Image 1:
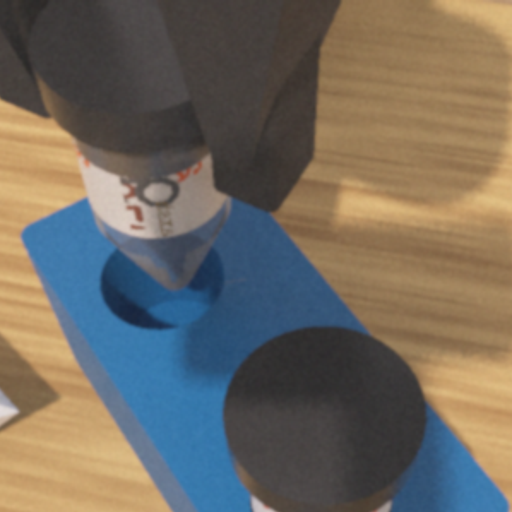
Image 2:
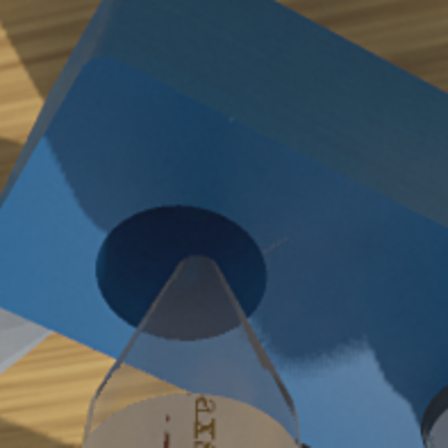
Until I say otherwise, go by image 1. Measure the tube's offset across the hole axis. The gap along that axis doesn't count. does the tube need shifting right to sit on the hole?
no

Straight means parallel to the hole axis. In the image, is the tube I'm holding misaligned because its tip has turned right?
No

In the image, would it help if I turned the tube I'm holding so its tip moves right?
Yes

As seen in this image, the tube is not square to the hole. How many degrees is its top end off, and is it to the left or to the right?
2 degrees, to the right

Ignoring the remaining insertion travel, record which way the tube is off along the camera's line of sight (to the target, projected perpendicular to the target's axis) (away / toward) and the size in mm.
Toward, 0.7 mm

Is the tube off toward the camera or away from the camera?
toward the camera
